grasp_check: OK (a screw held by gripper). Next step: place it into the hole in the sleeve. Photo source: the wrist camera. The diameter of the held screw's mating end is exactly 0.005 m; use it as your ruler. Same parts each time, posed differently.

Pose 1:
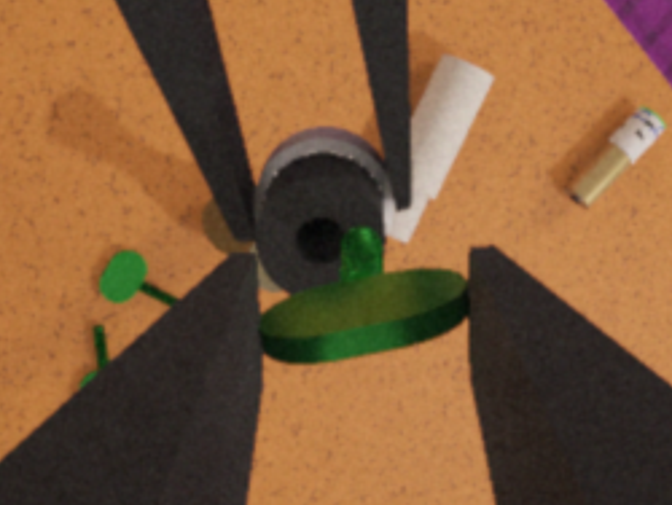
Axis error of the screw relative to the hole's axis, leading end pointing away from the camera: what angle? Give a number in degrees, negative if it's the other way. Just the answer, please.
+2
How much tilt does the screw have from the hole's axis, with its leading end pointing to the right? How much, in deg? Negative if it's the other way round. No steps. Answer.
0
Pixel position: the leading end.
(361, 245)
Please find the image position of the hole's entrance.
(320, 241)

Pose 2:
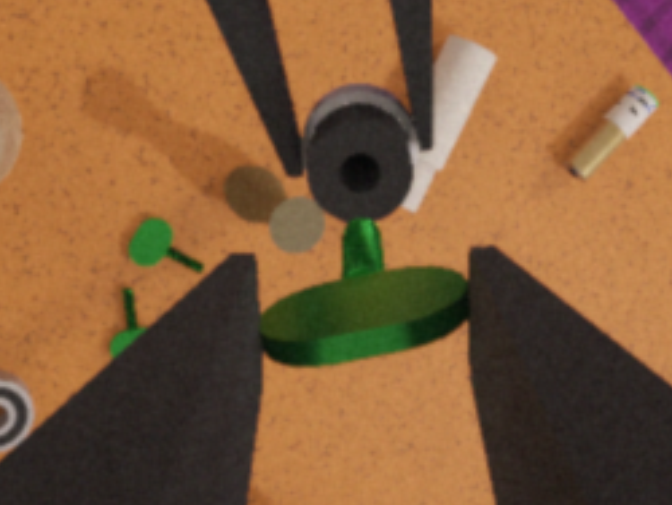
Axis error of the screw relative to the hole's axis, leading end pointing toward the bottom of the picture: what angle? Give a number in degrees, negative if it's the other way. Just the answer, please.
0
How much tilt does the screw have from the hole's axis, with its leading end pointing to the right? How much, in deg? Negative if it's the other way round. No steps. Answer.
0
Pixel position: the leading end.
(362, 236)
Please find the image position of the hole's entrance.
(360, 173)

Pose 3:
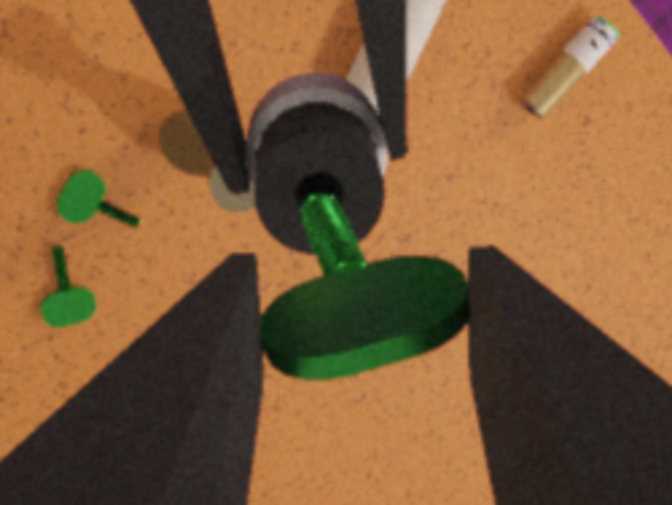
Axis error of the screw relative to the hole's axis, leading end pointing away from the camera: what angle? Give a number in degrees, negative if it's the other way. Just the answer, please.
-4
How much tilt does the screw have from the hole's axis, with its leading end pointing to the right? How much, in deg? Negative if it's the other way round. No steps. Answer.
-8
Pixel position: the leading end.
(320, 212)
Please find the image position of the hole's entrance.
(319, 195)

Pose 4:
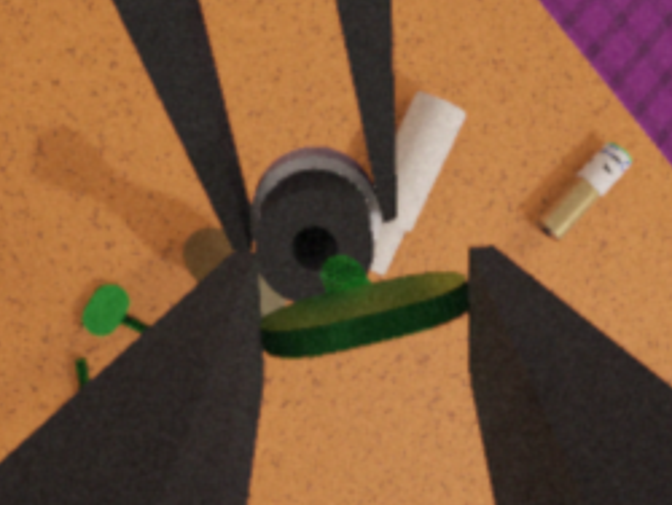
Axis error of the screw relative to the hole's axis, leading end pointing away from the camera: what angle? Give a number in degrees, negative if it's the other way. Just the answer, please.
+8
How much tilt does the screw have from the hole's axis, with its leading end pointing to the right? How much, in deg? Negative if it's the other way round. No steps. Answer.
-5
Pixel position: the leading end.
(341, 274)
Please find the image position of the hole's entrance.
(314, 248)

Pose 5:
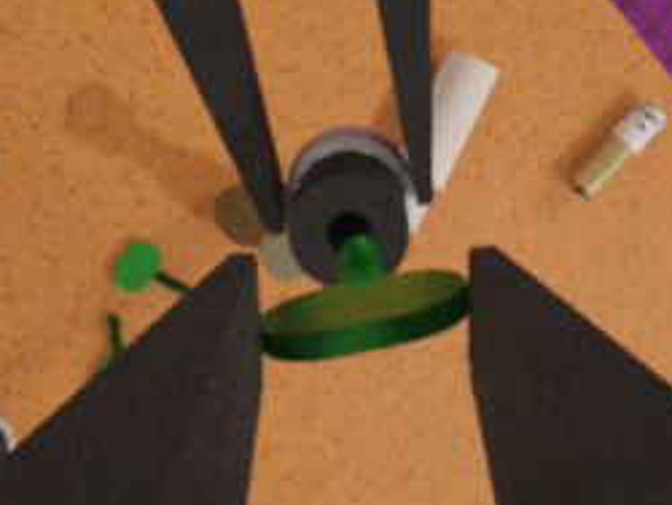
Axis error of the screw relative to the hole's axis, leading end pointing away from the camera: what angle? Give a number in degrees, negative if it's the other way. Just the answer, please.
+5
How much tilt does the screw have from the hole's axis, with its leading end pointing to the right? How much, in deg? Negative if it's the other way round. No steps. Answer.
-1
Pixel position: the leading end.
(359, 254)
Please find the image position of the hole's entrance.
(349, 234)

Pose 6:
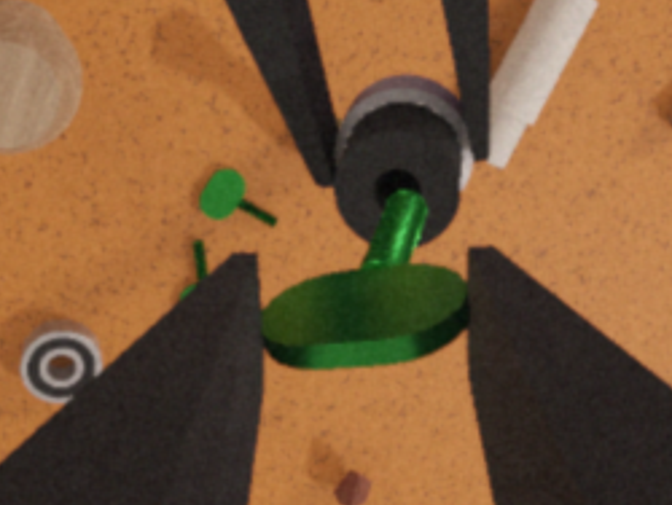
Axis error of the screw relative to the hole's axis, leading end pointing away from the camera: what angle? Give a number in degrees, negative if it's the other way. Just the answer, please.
-6
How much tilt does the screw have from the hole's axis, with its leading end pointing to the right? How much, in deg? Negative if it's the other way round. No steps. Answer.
+6
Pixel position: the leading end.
(407, 208)
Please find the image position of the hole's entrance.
(396, 191)

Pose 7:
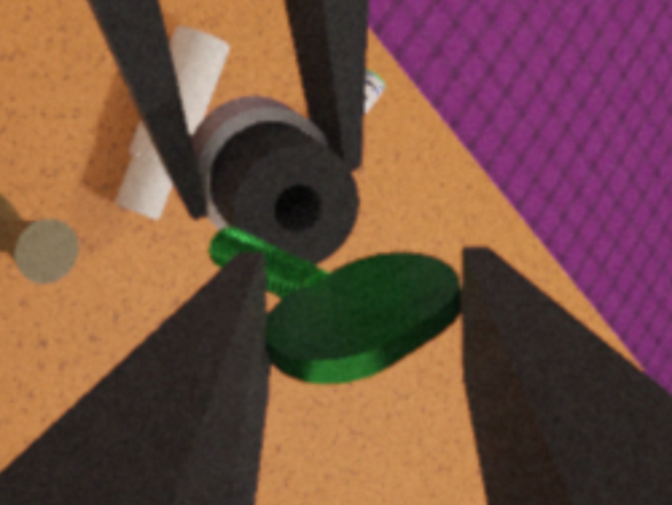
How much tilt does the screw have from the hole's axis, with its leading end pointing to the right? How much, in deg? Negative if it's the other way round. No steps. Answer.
-21
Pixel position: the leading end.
(224, 246)
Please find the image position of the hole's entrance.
(297, 208)
